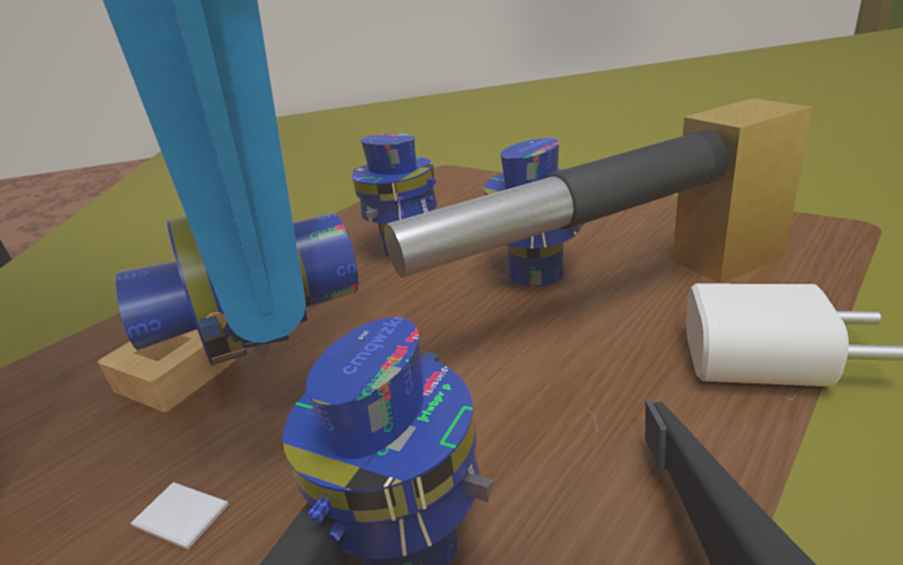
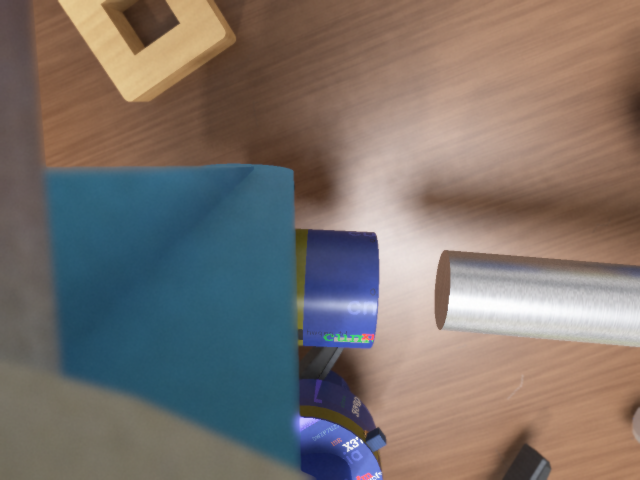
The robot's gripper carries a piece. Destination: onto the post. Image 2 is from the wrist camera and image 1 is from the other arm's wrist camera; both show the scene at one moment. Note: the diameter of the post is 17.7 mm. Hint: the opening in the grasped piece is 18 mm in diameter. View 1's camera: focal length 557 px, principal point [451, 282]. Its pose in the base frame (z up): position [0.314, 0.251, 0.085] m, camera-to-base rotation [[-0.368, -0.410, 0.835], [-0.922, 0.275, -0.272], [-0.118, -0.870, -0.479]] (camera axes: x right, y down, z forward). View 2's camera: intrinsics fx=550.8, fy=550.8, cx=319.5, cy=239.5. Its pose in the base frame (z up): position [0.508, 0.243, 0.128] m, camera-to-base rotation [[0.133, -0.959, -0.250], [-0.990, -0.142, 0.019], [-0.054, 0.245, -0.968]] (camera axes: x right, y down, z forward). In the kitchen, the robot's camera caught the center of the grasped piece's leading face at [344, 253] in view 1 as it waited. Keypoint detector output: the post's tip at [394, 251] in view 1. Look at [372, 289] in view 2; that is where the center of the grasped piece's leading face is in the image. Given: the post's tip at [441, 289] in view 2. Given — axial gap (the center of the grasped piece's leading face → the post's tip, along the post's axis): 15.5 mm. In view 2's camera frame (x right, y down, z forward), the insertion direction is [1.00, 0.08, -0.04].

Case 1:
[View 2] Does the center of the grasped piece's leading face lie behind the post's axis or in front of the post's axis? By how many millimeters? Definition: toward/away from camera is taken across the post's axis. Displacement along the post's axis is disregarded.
In front, 4 mm
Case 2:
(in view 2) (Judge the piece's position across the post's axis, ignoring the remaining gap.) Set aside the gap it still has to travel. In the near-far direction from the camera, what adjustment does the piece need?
Move it farther from the camera.
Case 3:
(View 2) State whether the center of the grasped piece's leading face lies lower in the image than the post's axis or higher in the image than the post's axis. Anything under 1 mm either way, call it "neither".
Lower
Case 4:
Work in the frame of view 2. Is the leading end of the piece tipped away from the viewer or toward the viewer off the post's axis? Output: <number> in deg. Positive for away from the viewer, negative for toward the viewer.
2
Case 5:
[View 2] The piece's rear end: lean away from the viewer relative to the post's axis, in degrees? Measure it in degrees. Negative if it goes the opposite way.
-2
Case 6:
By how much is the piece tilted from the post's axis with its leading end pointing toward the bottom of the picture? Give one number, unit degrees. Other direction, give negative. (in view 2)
-2
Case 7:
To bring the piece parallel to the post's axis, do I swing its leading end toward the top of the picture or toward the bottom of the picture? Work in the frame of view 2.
Down
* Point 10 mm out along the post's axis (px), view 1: [364, 260]
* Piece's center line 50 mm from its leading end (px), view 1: [166, 300]
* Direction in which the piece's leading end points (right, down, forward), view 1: [0.89, -0.27, 0.37]
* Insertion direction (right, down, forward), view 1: [0.90, -0.30, 0.33]
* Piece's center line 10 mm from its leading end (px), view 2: [326, 287]
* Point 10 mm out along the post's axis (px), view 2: [396, 286]
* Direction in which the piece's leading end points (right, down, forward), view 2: [1.00, 0.05, 0.00]
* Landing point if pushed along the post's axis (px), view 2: [445, 295]
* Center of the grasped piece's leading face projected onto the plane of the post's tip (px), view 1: [392, 239]
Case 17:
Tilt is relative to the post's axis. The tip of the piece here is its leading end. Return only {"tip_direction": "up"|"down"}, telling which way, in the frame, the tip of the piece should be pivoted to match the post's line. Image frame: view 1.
{"tip_direction": "up"}
